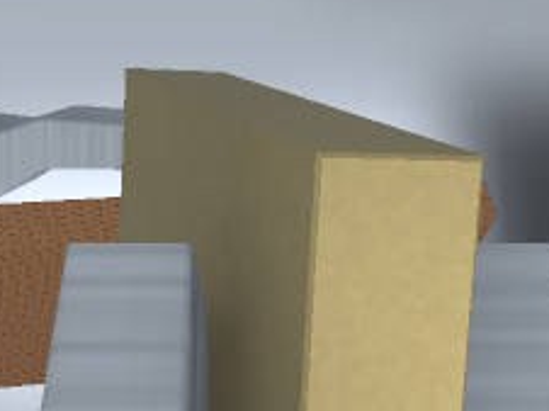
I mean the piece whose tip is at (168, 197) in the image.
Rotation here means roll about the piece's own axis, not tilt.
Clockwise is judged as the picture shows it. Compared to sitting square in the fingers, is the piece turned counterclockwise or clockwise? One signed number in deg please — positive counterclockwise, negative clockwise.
-4

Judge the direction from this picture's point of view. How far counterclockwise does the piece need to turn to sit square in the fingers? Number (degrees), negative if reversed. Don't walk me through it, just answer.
+4

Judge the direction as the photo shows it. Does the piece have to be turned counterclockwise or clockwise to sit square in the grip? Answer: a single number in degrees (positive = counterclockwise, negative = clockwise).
+4

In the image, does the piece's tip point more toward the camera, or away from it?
Away
